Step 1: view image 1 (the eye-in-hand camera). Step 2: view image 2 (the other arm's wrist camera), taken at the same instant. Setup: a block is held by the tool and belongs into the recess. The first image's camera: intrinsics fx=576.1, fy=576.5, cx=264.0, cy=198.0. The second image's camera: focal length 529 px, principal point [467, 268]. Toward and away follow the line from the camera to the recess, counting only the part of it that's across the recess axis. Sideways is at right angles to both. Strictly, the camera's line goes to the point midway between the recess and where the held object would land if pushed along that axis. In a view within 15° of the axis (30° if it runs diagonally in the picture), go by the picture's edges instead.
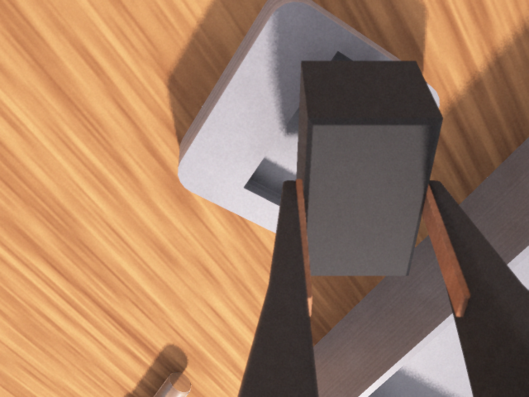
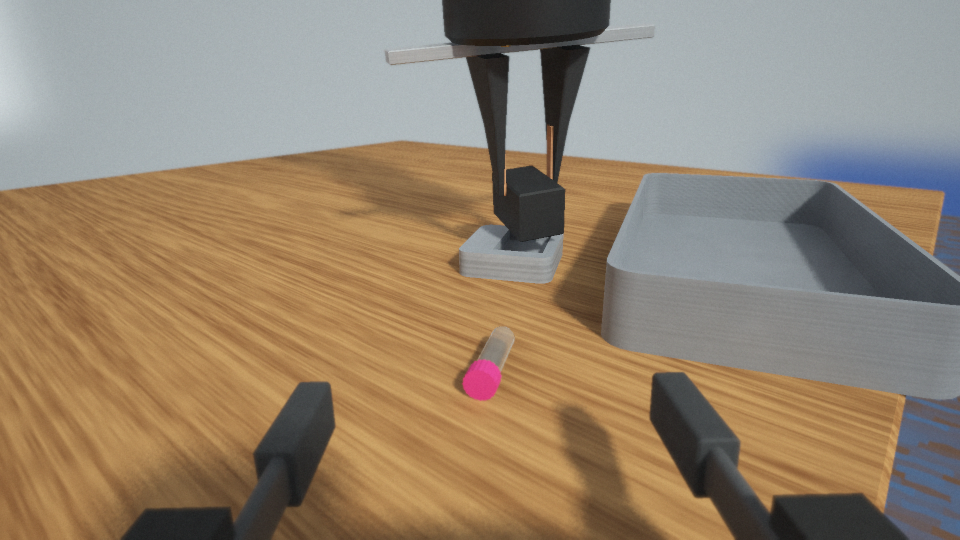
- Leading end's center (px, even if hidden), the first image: [349, 139]
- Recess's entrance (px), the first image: [329, 147]
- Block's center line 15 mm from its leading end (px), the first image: [357, 174]
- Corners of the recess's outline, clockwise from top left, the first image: [337, 50], [420, 104], [322, 228], [243, 187]
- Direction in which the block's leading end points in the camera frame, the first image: [0.00, -0.62, 0.79]
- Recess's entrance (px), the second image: [525, 239]
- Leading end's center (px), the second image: [527, 224]
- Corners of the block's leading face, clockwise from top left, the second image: [495, 214], [532, 208], [561, 234], [520, 242]
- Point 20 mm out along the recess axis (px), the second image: [525, 204]
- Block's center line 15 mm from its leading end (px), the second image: [526, 199]
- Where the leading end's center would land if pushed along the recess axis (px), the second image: [526, 236]
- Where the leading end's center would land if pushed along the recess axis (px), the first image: [343, 127]
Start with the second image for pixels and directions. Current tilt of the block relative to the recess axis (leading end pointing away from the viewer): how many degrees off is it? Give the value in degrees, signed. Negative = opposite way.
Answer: 9
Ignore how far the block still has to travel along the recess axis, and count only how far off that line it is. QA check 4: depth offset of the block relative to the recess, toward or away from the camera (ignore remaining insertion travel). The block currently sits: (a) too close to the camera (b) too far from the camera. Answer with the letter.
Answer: b
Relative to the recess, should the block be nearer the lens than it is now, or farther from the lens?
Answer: Nearer
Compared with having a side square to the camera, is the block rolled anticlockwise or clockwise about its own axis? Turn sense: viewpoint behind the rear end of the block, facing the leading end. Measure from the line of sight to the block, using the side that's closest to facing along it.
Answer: Anticlockwise
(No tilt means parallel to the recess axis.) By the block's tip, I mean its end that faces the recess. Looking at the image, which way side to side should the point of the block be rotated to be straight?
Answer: Left
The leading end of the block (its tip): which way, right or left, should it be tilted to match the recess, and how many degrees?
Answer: Left, 2°
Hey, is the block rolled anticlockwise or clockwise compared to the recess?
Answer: Anticlockwise
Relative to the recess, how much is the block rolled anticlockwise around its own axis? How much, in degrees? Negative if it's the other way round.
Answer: 33
